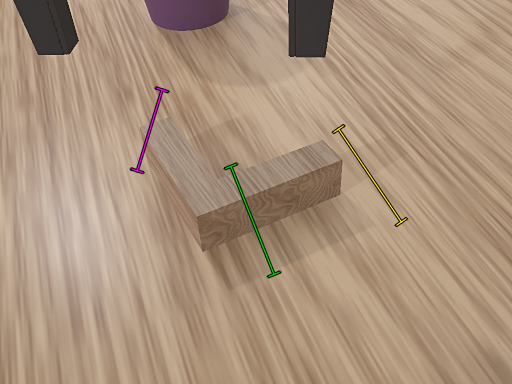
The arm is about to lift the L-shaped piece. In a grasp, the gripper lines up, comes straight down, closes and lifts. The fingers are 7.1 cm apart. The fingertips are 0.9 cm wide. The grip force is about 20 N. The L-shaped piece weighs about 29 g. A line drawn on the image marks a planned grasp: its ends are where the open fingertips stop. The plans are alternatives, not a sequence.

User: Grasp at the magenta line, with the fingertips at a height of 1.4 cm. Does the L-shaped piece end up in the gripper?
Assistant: No.

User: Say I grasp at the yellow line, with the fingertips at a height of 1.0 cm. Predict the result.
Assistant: The fingers miss it, and close on air.

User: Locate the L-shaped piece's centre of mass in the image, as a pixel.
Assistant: [226, 182]
